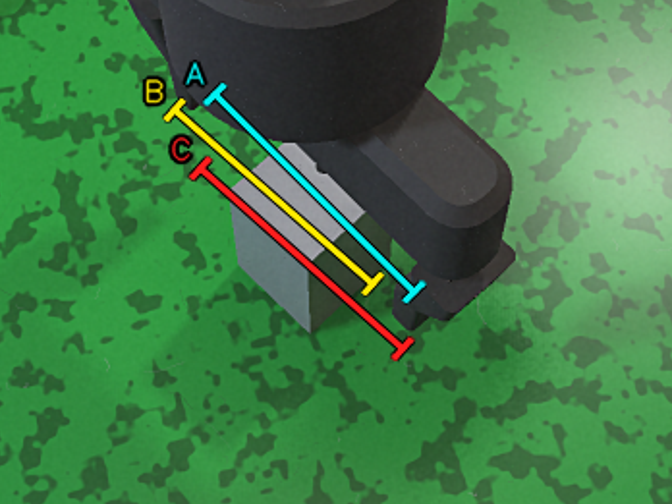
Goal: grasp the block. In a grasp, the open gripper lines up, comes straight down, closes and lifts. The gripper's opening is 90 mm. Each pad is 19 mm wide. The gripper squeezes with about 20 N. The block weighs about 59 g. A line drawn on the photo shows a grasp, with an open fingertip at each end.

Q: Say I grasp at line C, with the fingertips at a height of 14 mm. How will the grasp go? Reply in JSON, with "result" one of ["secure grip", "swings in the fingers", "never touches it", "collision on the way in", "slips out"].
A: {"result": "secure grip"}
